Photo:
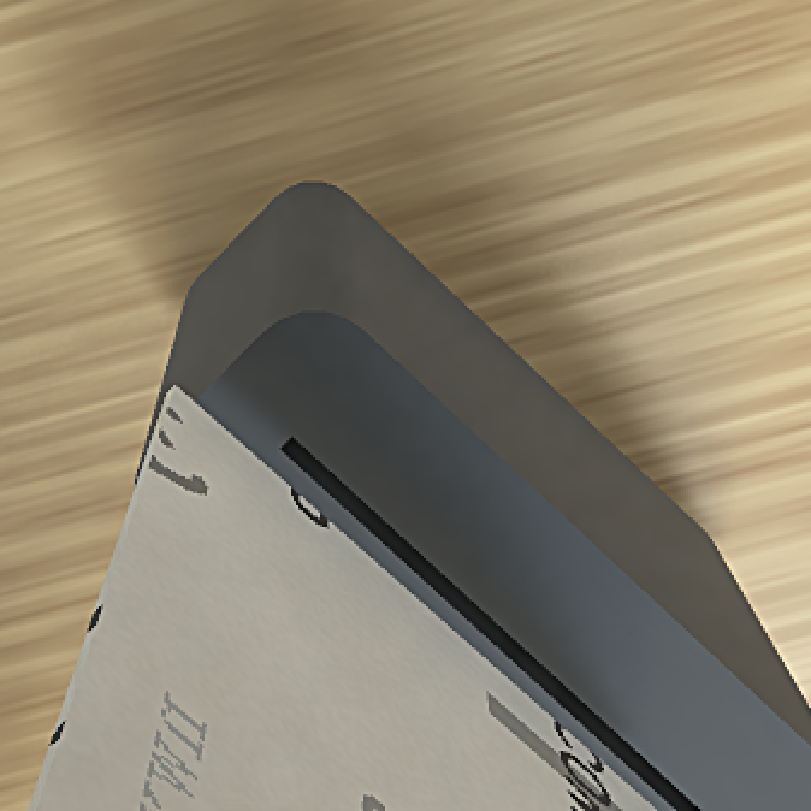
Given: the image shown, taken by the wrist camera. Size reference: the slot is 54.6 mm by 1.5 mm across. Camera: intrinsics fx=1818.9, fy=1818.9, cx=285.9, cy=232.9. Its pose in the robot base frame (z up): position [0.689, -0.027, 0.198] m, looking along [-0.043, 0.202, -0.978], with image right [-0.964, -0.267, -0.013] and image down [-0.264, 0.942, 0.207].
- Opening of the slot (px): (525, 661)
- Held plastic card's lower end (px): (424, 611)
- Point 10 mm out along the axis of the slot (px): (540, 718)
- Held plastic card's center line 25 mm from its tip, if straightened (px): (448, 767)
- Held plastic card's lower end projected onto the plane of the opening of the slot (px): (421, 585)

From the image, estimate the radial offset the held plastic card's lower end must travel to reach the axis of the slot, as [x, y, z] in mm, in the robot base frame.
[-10.2, 4.0, 0.0]

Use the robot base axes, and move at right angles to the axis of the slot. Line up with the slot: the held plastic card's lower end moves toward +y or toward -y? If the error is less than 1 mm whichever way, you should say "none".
+y

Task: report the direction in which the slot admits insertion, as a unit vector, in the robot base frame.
[0.00, 0.00, -1.00]

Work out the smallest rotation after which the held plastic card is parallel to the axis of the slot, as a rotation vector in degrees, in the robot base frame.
[3, -1, 0]

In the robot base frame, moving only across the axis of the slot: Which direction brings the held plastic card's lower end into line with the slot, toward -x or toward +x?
-x

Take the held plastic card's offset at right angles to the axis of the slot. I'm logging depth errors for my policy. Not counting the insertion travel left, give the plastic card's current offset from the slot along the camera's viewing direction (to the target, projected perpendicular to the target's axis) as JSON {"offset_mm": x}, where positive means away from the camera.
{"offset_mm": -8}

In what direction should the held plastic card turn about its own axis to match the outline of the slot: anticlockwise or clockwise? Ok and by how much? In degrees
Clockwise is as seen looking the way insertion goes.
Clockwise, 1°

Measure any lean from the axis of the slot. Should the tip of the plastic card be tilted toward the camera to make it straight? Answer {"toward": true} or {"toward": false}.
{"toward": false}

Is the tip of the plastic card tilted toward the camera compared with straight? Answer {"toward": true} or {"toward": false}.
{"toward": true}

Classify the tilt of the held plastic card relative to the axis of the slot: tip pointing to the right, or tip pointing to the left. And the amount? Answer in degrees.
Right, 2°

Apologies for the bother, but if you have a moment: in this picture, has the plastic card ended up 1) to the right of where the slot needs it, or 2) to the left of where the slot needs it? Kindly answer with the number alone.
2
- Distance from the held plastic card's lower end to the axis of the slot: 11 mm
